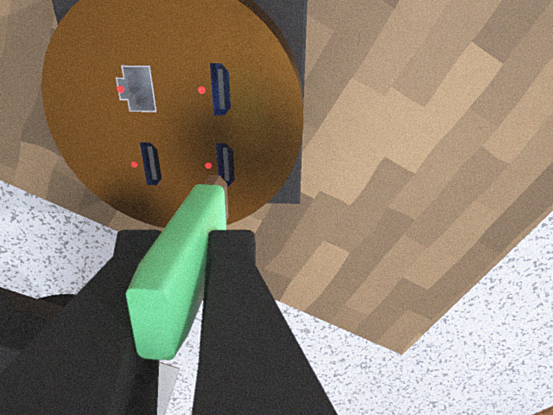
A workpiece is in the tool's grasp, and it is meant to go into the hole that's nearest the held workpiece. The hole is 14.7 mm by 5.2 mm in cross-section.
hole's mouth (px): (225, 165)
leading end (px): (219, 199)
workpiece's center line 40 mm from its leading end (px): (168, 294)
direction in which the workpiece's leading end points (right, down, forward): [0.11, -0.45, 0.89]
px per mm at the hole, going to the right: 3.2
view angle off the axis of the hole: 25.9°
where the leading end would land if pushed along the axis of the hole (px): (230, 164)
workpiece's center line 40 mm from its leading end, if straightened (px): (186, 306)
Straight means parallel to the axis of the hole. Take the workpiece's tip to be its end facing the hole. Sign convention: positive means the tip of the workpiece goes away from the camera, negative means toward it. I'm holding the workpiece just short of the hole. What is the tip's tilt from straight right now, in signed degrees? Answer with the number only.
2.0
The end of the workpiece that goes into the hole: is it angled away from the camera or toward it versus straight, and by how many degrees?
Away from the camera, 2.0°
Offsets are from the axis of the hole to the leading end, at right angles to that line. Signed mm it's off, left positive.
-1.3 mm
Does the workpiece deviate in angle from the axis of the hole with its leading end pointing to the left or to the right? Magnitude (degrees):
right, 5.3°
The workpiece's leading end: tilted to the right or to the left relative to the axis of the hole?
right
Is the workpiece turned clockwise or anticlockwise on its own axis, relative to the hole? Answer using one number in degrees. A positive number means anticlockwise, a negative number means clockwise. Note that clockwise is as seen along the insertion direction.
0.0
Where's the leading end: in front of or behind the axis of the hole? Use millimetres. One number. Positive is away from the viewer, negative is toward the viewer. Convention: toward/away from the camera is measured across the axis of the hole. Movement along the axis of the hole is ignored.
-0.7
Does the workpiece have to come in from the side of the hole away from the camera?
No
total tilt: 5.7°
